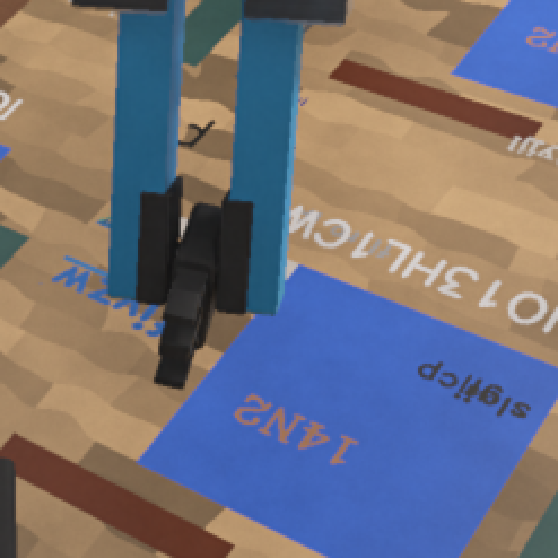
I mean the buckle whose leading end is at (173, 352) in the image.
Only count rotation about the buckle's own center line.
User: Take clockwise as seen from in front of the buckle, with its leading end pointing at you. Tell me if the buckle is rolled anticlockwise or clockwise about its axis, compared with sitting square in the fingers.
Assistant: clockwise
